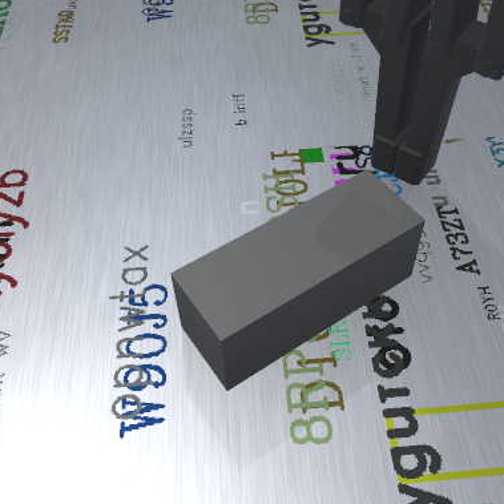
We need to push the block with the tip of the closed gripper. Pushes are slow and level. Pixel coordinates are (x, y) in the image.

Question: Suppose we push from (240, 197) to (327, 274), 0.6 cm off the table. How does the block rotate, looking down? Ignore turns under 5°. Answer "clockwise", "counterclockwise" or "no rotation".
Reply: clockwise
